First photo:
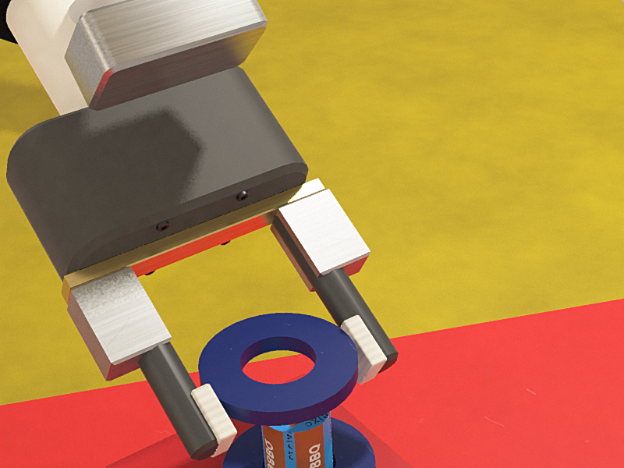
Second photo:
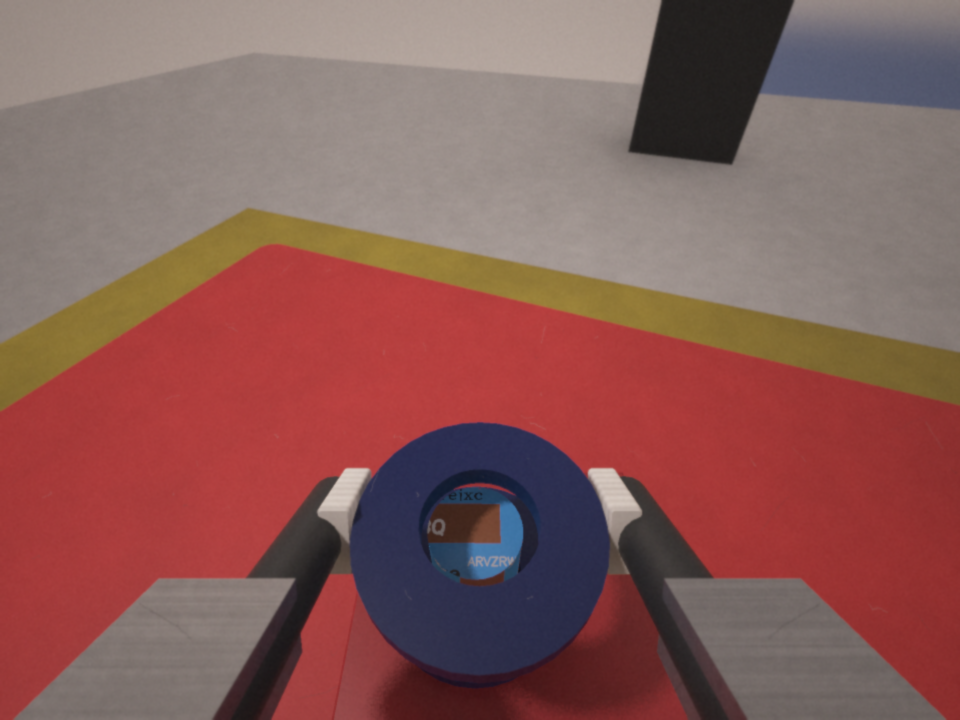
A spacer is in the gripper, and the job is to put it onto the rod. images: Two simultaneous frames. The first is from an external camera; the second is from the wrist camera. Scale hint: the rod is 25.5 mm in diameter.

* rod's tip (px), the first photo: [295, 409]
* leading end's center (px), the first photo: [279, 373]
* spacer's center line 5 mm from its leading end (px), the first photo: [278, 362]
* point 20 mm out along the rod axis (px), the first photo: [292, 365]
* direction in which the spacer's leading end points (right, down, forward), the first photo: [0.05, 0.85, 0.53]
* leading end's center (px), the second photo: [479, 535]
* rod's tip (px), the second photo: [475, 529]
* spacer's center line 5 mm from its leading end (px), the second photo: [479, 524]
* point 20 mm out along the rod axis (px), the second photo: [474, 489]
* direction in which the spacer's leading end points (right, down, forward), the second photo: [0.00, 0.73, 0.68]
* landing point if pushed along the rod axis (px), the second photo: [479, 557]
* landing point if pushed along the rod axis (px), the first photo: [281, 400]
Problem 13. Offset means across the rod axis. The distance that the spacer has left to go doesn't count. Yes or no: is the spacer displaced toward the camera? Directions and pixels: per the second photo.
Yes
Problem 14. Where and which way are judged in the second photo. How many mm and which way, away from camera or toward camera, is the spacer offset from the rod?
7 mm toward the camera.
